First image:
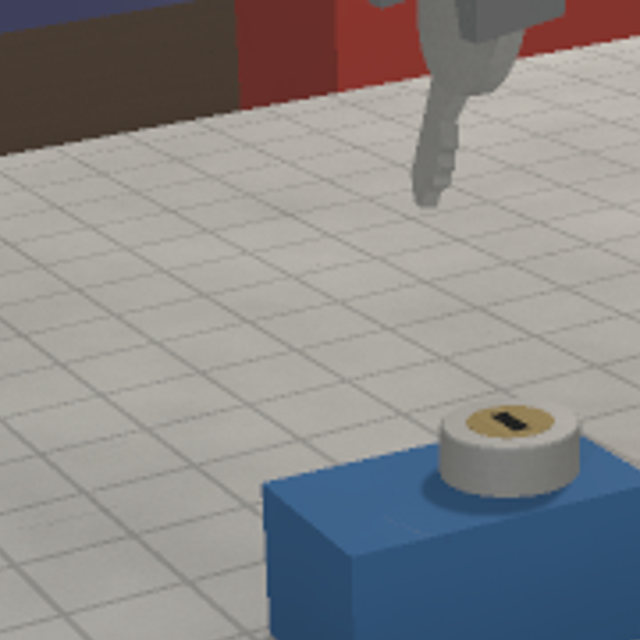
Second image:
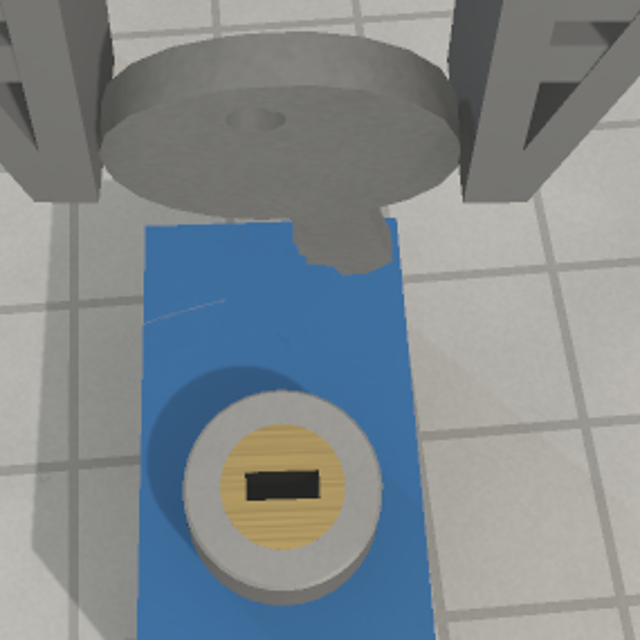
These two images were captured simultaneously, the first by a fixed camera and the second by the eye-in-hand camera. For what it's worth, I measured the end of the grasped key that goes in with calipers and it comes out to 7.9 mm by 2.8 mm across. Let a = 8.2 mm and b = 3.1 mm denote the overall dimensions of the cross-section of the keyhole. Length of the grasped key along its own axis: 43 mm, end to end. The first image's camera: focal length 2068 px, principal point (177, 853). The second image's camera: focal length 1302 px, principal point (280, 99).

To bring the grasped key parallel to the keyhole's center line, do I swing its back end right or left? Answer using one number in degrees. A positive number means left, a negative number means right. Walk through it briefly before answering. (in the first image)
Tip at (425, 204)
20 mm back along its center line: (454, 74)
If it were straight, that would be at (424, 66)
The difference has a component of 30.3 px right
At about 6.95 px/mm, that's 30.3 / 6.95 = 4.4 mm
Its back end leans asin(4.4 / 20) = 13° that way, so its tip points left
=> 13
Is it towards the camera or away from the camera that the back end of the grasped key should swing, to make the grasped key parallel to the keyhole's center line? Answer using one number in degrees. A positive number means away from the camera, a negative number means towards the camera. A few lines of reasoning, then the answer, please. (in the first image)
If it were straight, the grasped key would be seen about 74° from end-on
It's seen about 66° from end-on
Its back end leans 74 - 66 = 8° towards the camera, so its tip points away from the camera
=> 8
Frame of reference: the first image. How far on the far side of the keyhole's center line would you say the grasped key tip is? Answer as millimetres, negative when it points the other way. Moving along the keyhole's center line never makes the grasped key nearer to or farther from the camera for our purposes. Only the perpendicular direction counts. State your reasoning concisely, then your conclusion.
The first image: tip at (425, 204), keyhole at (510, 421)
The second image: tip at (354, 259), keyhole at (282, 485)
Let g be the gap along the axis, d the offset away from the first image's camera, and s the offset to the right in the first image
s ≈ -13.1 mm
In the first image it looks 32.3 mm out along the axis: 0.93 g + 0.37 d + 0.01 s = 32.3
In the second image it looks 6.6 mm across the axis (right is positive): 0.89 d - 0.45 s = 6.6
Solving: g = 34.6 mm, d = 0.8 mm
=> 0.8
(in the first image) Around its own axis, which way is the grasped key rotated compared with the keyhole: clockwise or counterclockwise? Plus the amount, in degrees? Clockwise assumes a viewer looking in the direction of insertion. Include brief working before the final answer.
Across its tip, its midline runs from (417, 204) to (433, 204)
Matched to the keyhole, that would run from (417, 205) to (433, 204)
So it's rolled about 2° clockwise
=> Clockwise, 2°
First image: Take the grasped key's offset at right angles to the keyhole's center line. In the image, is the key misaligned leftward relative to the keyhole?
Yes
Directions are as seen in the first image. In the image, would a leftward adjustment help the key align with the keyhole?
No
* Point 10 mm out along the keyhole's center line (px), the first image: (511, 360)
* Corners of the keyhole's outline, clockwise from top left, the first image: (488, 415), (505, 411), (531, 427), (514, 432)
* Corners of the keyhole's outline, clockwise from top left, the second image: (245, 472), (319, 469), (320, 498), (245, 501)
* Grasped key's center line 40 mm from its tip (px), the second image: (249, 84)
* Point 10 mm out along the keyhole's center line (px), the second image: (282, 458)
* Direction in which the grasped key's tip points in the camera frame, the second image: [0.22, 0.40, 0.89]
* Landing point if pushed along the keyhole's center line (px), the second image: (339, 386)
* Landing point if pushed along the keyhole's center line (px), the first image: (427, 421)
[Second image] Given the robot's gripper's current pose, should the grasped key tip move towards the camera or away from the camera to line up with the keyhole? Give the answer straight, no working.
Towards
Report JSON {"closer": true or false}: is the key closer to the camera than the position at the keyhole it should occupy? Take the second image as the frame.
{"closer": false}
